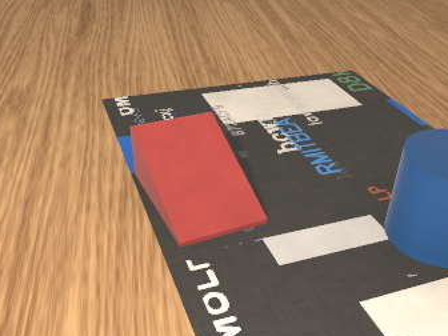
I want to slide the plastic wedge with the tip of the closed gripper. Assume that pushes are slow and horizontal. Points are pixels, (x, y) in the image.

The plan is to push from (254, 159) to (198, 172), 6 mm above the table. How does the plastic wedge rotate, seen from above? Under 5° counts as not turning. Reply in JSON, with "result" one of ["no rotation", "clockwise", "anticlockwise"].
{"result": "anticlockwise"}
